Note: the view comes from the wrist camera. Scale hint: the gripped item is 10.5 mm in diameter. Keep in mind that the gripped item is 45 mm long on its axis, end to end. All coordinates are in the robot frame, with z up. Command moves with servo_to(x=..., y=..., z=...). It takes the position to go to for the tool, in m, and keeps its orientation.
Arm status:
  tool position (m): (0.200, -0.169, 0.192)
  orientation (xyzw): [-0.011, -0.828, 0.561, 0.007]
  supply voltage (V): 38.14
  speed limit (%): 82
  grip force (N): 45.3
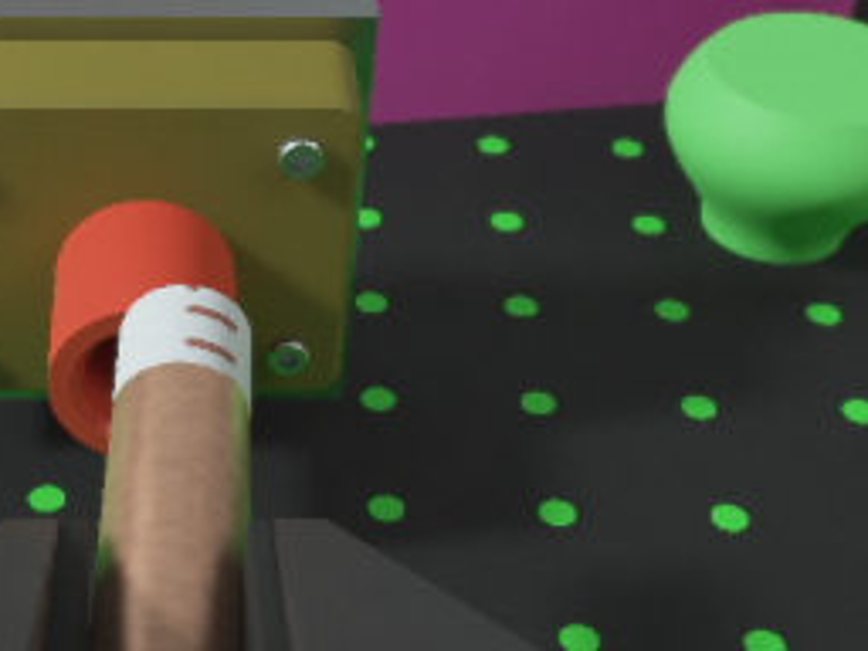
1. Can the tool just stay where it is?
servo_to(x=0.200, y=-0.169, z=0.192)
